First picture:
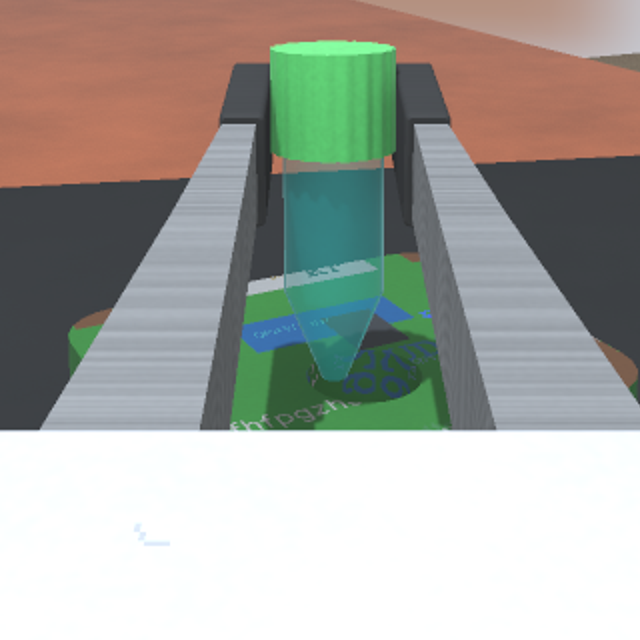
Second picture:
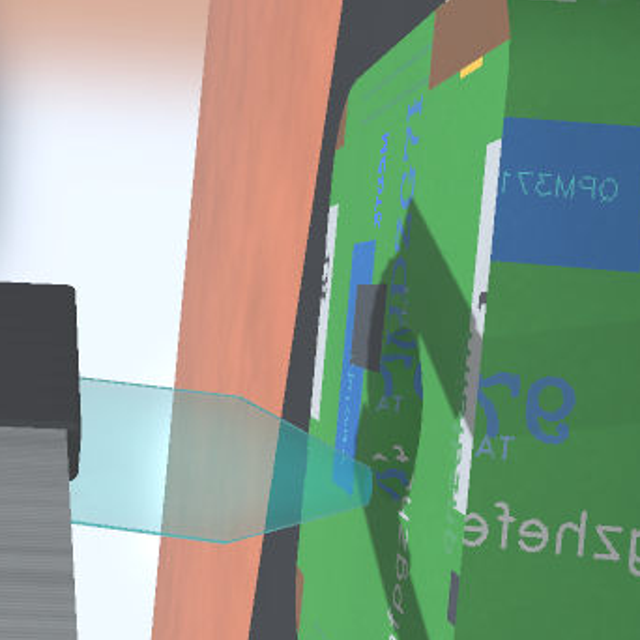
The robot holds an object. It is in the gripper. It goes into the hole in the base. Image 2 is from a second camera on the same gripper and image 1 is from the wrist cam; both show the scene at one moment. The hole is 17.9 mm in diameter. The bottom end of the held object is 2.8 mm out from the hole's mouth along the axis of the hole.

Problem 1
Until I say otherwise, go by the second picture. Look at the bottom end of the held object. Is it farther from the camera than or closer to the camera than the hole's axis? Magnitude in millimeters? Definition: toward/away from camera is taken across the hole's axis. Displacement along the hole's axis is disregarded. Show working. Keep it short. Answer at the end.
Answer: The second picture: tip at (368, 486), hole at (395, 413)
The first picture: tip at (334, 376), hole at (364, 375)
Let g be the gap along the axis, d the offset away from the second picture's camera, and s the offset downward in the second picture
s ≈ 7.4 mm
In the second picture it looks 2.1 mm out along the axis: 0.97 g + 0.26 d - 0.01 s = 2.1
In the first picture it looks -4.5 mm across the axis (right is positive): -0.6 d - 0.8 s = -4.5
Solving: g = 2.9 mm, d = -2.4 mm
Answer: 2.4 mm closer
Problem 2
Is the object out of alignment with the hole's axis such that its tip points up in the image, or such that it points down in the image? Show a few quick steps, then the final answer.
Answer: Tip at (368, 486)
20 mm back along its center line: (164, 460)
If it were straight, that would be at (163, 467)
The difference has a component of 6.2 px up in the image
At about 10.13 px/mm, that's 6.2 / 10.13 = 0.6 mm
Its rear end leans asin(0.6 / 20) = 2° that way, so its tip points down in the image
Answer: Down
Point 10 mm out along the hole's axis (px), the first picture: (364, 312)
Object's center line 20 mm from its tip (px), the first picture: (333, 243)
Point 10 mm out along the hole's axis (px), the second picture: (295, 404)
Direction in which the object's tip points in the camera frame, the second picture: [0.99, 0.11, -0.11]
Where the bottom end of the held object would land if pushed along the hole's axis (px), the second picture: (397, 489)
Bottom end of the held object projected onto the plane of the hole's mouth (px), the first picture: (334, 394)
